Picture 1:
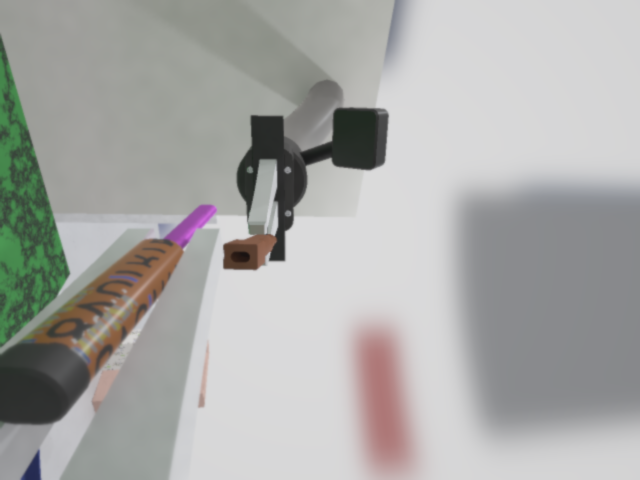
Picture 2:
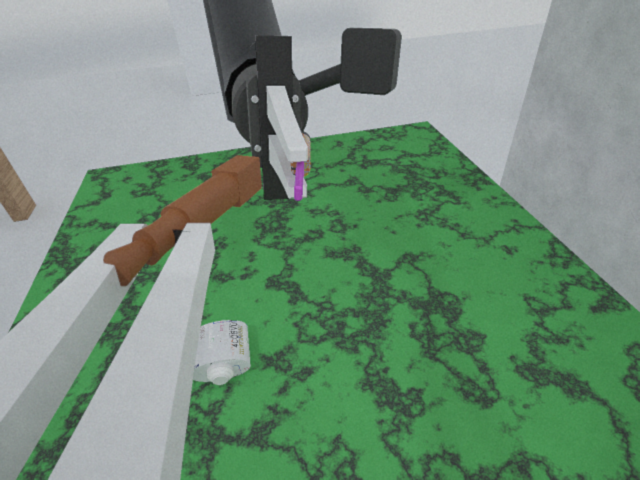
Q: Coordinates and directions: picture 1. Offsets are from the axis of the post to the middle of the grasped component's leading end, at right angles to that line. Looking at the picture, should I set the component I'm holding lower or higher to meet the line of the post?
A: higher
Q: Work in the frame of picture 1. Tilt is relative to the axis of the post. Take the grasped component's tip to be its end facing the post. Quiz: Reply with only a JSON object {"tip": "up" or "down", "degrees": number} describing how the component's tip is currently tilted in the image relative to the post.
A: {"tip": "up", "degrees": 17}
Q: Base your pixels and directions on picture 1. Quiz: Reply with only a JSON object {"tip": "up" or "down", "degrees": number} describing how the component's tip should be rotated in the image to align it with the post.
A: {"tip": "down", "degrees": 17}
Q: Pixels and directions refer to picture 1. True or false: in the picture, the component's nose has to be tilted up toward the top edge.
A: False
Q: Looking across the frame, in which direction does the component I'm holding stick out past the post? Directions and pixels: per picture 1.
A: To the right.
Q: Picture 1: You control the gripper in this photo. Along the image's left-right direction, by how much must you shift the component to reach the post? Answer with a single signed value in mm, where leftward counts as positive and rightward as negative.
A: +9.8 mm
